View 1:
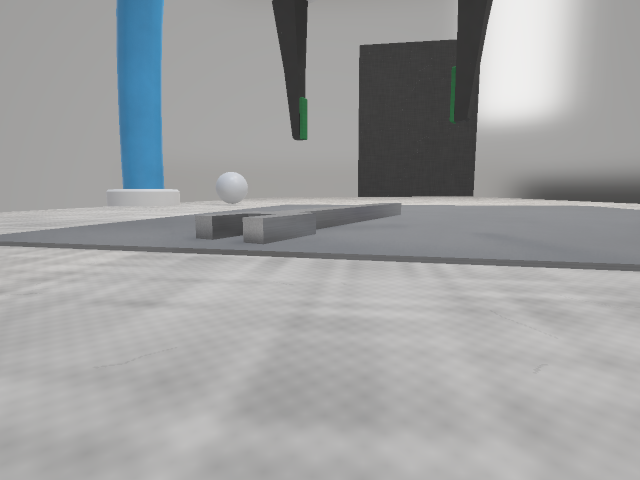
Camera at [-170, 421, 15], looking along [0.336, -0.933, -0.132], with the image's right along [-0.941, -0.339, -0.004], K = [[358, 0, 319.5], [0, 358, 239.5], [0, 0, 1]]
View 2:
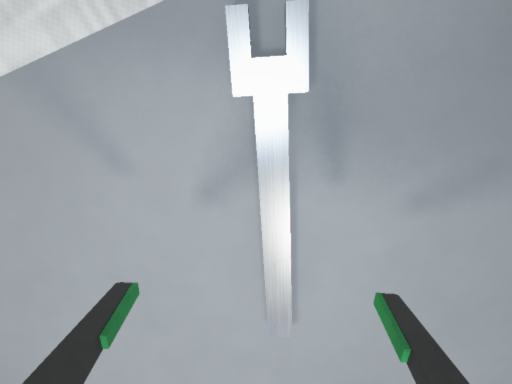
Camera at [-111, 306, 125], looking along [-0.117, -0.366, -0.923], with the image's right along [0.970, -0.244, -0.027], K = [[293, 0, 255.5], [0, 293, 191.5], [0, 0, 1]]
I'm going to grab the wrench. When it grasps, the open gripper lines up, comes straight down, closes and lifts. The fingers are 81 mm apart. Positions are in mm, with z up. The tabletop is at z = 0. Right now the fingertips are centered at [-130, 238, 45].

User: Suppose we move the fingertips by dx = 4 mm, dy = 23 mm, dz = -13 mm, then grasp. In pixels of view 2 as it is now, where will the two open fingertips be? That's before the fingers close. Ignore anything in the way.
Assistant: [139, 209] and [366, 218]

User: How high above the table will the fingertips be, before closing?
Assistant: 32 mm

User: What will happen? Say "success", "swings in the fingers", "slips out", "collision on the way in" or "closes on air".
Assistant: closes on air

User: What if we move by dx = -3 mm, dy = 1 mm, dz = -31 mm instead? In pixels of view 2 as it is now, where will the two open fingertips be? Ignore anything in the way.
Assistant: [159, 238] and [342, 246]

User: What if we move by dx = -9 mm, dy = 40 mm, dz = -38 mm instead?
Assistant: [118, 153] and [311, 160]

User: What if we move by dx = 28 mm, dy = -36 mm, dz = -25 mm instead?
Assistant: [247, 300] and [424, 308]

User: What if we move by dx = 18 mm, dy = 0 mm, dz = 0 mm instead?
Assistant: [187, 278] and [427, 288]
